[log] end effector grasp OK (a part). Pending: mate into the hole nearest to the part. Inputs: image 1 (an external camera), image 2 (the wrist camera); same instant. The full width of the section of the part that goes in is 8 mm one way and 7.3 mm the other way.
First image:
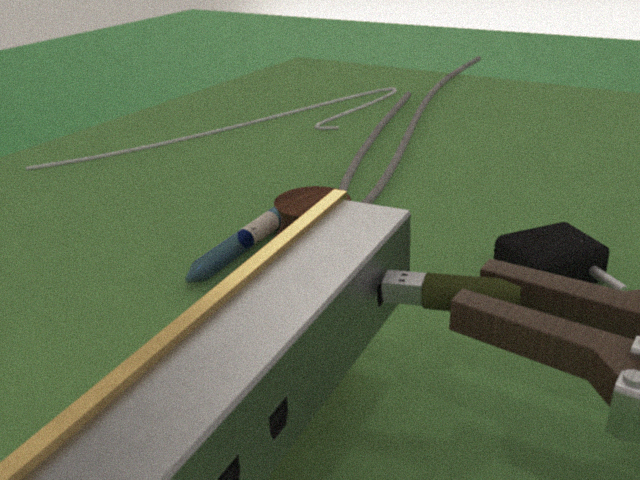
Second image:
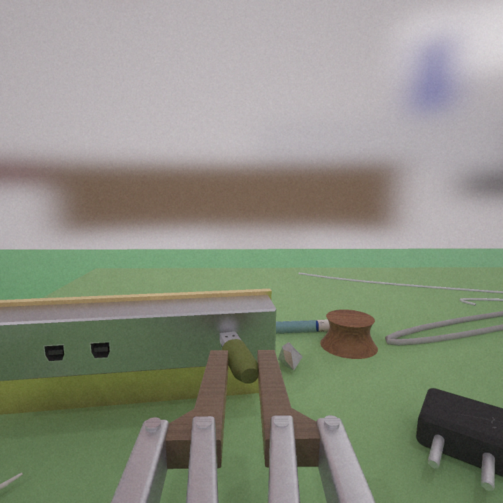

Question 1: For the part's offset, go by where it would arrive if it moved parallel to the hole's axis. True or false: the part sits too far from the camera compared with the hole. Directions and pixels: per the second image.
False
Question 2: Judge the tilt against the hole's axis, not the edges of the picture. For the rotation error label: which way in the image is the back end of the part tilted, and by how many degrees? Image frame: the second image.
Right, 9°
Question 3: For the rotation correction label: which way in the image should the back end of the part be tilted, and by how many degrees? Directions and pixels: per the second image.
Left, 9°
